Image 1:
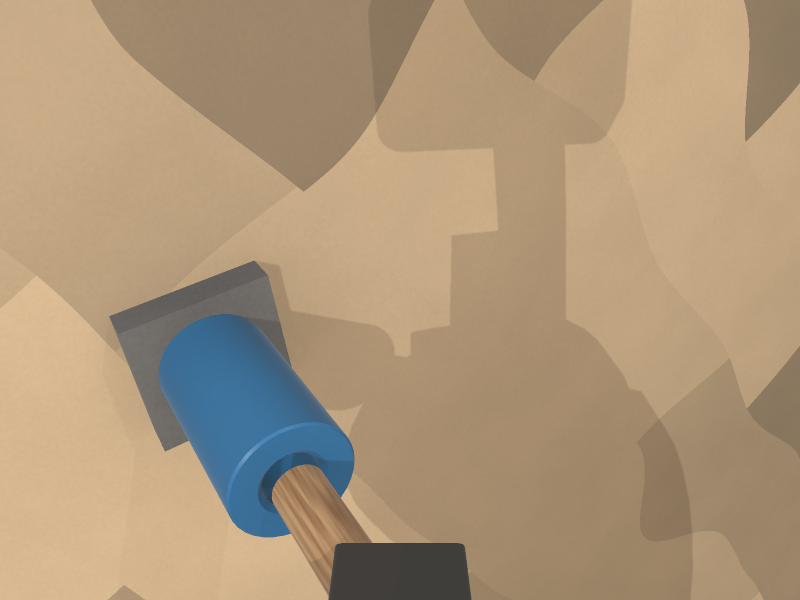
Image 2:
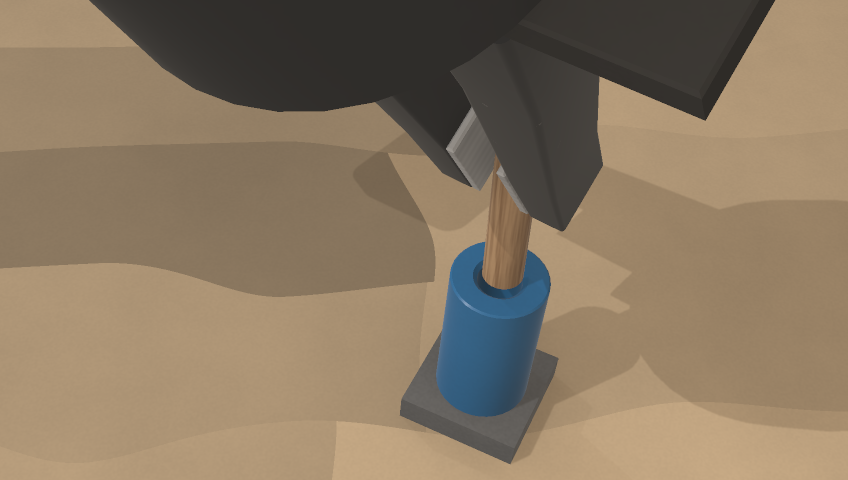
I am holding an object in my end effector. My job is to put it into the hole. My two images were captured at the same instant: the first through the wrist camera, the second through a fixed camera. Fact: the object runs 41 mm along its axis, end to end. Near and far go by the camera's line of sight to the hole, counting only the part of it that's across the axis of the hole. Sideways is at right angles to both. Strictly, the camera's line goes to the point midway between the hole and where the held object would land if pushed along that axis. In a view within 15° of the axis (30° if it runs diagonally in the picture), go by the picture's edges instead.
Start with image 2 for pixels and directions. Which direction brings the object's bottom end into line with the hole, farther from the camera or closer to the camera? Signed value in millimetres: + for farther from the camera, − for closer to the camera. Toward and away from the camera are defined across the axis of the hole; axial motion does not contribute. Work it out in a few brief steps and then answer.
Image 2: tip at (502, 273), hole at (500, 277)
Image 1: tip at (298, 488), hole at (293, 482)
Let g be the gap along the axis, d the offset away from image 2's camera, and s the offset to the right in image 2
s ≈ 0.3 mm
In image 2 it looks 0.9 mm out along the axis: 0.65 g + 0.76 d = 0.9
In image 1 it looks 0.1 mm across the axis (right is positive): 1.0 d + 0.04 s = 0.1
Solving: g = 1.3 mm, d = 0.1 mm
So: -0.1

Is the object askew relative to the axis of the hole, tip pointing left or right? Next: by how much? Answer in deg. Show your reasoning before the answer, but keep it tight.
Tip at (502, 273)
20 mm back along its center line: (511, 206)
If it were straight, that would be at (515, 206)
The difference has a component of 3.8 px left
At about 5.19 px/mm, that's 3.8 / 5.19 = 0.7 mm
Its rear end leans asin(0.7 / 20) = 2° that way, so its tip points right
So: right, 2 deg

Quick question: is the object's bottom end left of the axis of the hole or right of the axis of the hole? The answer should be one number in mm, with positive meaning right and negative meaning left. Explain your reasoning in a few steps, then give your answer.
Tip at (502, 273), hole at (500, 277)
Gap along the axis ≈ 1.3 mm
Pushed straight in, it lands at (502, 277)
Its miss has a component of 1.4 px right
Scale that way ≈ 4.84 px/mm
Offset = 1.4 / 4.84 = 0.3 mm
So: 0.3
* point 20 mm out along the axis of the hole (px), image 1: (354, 573)
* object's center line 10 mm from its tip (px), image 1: (325, 530)
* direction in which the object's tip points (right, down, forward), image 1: [-0.48, -0.41, 0.78]
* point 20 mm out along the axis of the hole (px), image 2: (513, 211)
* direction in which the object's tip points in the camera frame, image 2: [-0.03, 0.67, 0.75]
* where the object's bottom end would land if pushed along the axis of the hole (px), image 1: (295, 483)
